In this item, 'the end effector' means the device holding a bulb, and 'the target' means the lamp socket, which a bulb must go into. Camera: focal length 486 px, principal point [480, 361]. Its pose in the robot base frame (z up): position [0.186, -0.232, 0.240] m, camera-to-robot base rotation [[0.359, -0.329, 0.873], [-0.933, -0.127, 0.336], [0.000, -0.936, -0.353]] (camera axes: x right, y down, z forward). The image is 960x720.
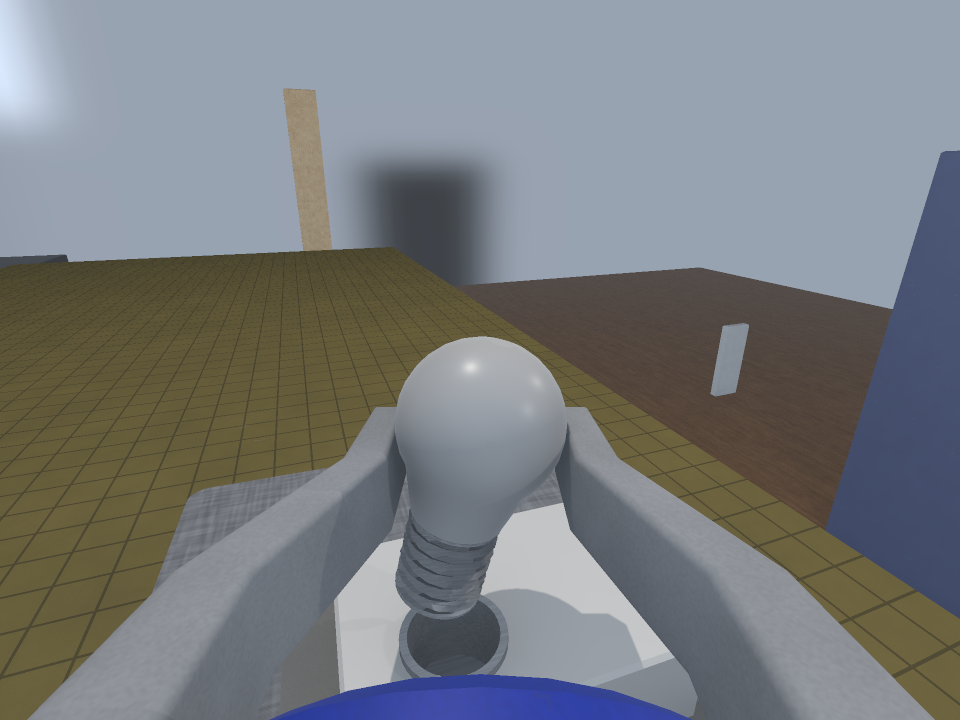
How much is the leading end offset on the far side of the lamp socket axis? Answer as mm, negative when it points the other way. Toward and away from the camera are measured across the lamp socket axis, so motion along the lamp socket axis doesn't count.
6.2

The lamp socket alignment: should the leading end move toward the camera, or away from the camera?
Toward

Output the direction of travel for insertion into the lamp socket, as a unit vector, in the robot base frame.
[0.00, 0.00, -1.00]

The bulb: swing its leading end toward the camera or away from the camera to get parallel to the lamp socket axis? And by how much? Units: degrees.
Away, 1 degree

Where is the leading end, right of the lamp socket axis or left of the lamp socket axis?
Left

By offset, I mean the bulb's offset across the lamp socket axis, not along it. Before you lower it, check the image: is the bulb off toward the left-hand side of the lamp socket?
Yes

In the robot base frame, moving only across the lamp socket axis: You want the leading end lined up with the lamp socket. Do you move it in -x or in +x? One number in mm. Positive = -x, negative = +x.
3.6

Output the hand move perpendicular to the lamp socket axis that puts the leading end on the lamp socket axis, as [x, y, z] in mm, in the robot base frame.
[-3.6, -6.6, 0.0]

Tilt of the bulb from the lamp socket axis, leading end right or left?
Left

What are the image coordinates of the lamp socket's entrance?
[453, 632]

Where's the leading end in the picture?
[437, 585]

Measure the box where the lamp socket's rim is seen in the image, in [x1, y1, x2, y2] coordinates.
[406, 595, 500, 676]

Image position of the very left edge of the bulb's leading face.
[397, 580]

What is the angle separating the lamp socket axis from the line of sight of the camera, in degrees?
40 degrees

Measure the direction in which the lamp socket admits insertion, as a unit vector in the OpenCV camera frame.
[0.00, 0.94, 0.35]

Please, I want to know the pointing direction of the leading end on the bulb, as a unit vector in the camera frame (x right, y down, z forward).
[-0.24, 0.92, 0.30]

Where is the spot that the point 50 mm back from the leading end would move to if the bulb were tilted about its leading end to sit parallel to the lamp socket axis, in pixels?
[431, 434]

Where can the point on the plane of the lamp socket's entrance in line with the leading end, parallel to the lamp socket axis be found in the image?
[438, 615]
